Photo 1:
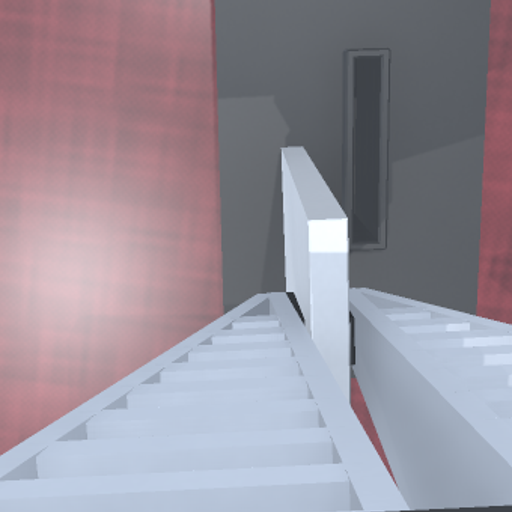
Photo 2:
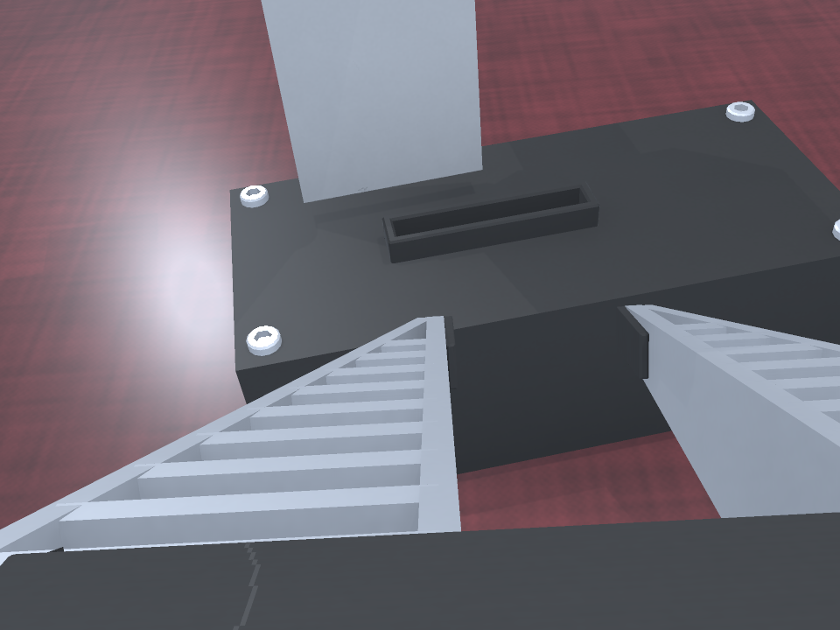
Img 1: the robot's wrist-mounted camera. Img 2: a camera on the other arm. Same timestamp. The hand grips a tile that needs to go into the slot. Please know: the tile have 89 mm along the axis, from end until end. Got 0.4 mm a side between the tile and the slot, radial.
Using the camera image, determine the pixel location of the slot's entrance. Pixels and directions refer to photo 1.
[367, 152]

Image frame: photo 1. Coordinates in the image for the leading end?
[294, 235]

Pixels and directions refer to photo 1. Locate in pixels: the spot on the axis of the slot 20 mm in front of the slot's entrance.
[383, 163]

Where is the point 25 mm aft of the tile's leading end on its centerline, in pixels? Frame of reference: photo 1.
[301, 260]

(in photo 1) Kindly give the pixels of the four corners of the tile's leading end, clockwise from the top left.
[281, 147], [302, 146], [307, 318], [287, 319]

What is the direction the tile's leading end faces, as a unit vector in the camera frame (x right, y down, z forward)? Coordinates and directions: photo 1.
[0.06, -0.25, 0.97]

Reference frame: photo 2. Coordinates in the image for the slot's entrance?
[490, 210]

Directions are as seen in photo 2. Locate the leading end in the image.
[392, 181]

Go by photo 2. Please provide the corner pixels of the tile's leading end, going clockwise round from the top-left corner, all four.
[301, 192], [477, 159], [482, 170], [304, 203]

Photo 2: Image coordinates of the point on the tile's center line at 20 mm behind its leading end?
[381, 94]

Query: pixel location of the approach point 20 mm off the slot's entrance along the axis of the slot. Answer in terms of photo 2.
[486, 121]

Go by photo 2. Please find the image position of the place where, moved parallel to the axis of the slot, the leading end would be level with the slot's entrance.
[392, 182]

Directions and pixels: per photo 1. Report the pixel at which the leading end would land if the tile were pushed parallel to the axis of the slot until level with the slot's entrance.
[294, 234]

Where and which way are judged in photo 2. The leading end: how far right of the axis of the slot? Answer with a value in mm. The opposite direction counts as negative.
-19.5

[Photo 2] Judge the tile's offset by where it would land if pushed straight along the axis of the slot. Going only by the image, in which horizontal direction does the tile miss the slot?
Leftward

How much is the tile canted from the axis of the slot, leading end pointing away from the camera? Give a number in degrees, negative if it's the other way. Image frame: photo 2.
-2

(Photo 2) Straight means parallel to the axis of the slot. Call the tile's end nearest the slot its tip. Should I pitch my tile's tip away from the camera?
Yes.

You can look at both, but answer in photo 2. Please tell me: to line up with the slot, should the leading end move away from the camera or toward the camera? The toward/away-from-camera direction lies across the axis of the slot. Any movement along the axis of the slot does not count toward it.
toward

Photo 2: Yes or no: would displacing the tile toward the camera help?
Yes

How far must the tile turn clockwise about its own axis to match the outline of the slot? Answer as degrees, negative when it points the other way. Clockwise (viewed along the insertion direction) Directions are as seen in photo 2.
1
